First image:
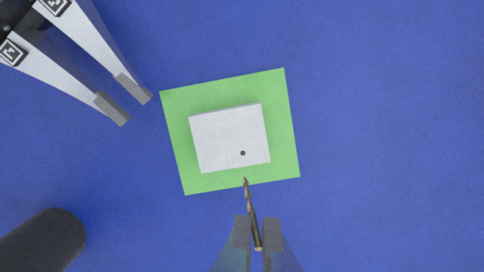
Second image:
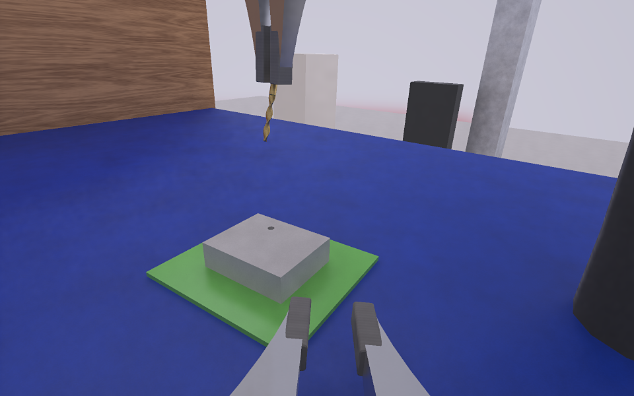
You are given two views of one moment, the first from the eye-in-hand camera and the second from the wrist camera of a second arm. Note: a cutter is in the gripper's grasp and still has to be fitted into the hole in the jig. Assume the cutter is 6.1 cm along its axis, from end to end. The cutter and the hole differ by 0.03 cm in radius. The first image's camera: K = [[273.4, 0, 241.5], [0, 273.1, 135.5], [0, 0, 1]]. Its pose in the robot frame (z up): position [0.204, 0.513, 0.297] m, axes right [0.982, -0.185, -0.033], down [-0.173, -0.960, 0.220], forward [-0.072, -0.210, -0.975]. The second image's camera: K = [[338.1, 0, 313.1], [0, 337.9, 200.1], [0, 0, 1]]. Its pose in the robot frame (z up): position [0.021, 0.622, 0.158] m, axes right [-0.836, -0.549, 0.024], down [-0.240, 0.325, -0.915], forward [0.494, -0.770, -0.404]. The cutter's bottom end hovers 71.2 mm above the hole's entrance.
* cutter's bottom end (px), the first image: (244,178)
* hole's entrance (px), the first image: (242,153)
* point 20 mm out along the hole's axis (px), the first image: (242,158)
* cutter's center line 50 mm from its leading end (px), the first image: (255,233)
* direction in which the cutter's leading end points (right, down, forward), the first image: [-0.13, -0.56, 0.82]
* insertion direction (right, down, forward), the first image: [0.03, -0.22, 0.98]
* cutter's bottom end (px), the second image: (264,141)
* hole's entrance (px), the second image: (271,228)
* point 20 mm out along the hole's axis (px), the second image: (270,205)
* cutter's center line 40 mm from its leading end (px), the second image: (273,87)
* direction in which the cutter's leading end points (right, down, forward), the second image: [-0.16, 0.99, 0.02]
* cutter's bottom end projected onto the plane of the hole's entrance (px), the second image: (267,226)
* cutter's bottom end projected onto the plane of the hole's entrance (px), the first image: (246,152)
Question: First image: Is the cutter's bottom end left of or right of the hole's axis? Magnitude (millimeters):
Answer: right, 3.7 mm
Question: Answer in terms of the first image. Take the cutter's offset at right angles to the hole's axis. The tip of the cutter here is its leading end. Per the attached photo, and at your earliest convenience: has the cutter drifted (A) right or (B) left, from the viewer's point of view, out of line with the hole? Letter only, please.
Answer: A
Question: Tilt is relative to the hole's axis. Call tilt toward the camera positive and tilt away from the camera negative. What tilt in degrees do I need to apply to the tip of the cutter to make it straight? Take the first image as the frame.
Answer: -21°
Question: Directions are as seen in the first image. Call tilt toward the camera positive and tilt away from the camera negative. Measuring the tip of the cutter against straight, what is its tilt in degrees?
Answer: +21°
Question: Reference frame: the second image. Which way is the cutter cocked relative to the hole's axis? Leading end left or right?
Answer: left
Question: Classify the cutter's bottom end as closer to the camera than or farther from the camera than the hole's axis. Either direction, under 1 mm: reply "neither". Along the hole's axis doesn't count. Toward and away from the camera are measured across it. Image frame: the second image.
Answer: farther
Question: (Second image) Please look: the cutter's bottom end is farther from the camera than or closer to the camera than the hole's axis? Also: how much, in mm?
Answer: farther, 2.8 mm
